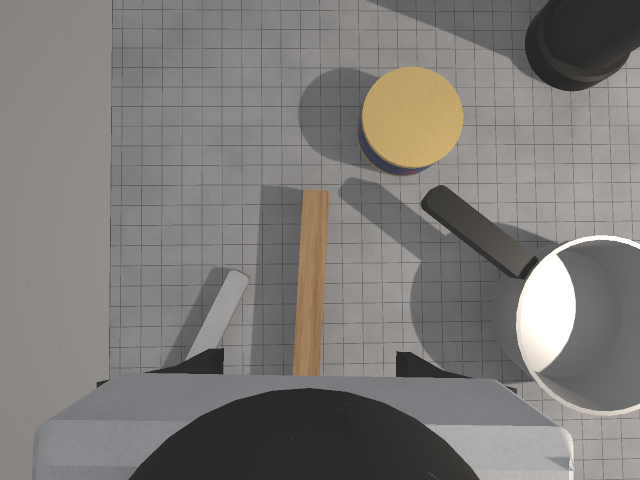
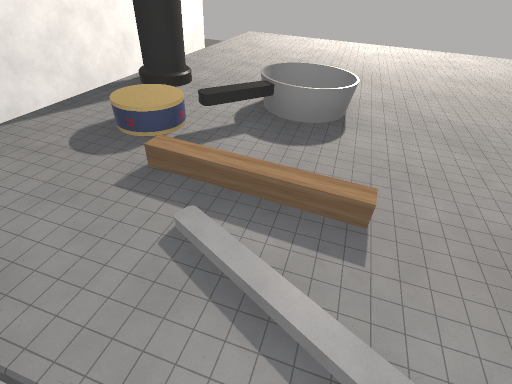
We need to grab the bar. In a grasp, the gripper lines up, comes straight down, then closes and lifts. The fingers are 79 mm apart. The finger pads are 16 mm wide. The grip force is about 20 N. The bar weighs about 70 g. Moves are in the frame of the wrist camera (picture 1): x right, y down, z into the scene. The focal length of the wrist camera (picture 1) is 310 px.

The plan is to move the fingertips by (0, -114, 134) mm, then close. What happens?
The fingers miss it, and close on air.

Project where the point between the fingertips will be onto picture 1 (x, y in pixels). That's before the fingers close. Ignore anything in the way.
(315, 177)

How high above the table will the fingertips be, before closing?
14 mm
